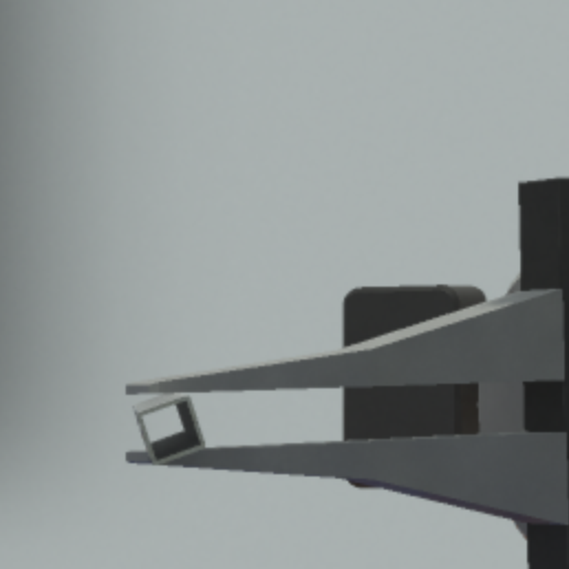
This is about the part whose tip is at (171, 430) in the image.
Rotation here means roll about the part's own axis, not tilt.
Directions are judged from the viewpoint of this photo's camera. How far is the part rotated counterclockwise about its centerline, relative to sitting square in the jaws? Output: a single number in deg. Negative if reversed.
18

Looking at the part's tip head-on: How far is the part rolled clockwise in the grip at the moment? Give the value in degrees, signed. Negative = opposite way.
-18

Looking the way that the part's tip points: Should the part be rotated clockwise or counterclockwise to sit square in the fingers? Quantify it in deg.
Counterclockwise, 18 degrees
